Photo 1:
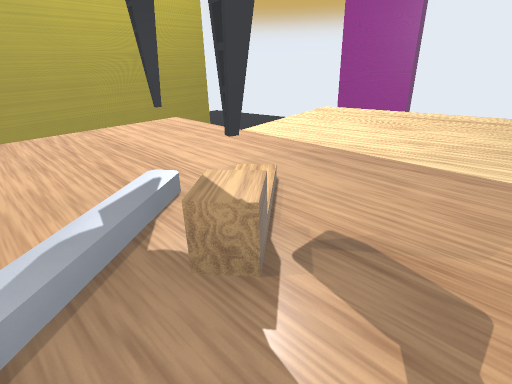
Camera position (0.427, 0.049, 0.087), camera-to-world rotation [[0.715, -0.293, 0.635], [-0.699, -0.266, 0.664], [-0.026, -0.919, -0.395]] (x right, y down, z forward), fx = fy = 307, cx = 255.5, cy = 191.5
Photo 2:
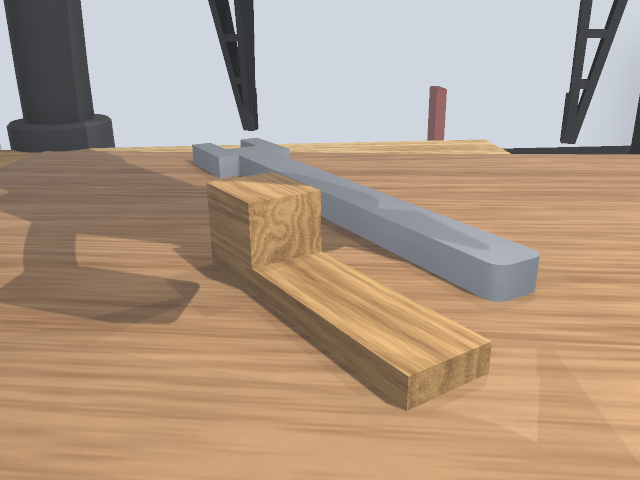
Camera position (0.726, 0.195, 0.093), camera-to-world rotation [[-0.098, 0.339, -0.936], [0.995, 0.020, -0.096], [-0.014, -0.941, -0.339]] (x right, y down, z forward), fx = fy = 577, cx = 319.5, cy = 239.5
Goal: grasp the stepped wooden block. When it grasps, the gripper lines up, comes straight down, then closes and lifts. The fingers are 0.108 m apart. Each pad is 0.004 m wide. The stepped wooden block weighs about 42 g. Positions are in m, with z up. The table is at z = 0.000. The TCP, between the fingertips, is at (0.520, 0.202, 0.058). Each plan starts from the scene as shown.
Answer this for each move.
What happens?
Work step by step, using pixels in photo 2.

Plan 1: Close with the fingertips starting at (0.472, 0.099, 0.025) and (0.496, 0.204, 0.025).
Open fingertips: (169, 189) and (397, 206)
Their height above the table: 0.025 m
Way in: clear.
The fingers overlap it by 0.011 m from their tips.
They only catch its edge, so the first finger pushes it aside.
Answer: A finger catches its edge, and pushes it aside.

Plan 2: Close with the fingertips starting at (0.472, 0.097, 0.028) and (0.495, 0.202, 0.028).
Open fingertips: (165, 182) and (393, 198)
Their height above the table: 0.028 m
Way in: clear.
The fingers overlap it by 0.008 m from their tips.
They only catch its edge, so the first finger pushes it aside.
Answer: A finger catches its edge, and pushes it aside.

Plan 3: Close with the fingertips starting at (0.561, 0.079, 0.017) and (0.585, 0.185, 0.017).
Open fingertips: (24, 279) and (335, 324)
Their height above the table: 0.017 m
Way in: clear.
Between the pads: nothing. They close 0.042 m to the side of it.
Answer: The fingers miss it, and close on air.

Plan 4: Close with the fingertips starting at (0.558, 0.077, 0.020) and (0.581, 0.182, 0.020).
Open fingertips: (21, 266) and (327, 307)
Their height above the table: 0.020 m
Way in: clear.
Between the pads: nothing. They close 0.039 m to the side of it.
Answer: The fingers miss it, and close on air.
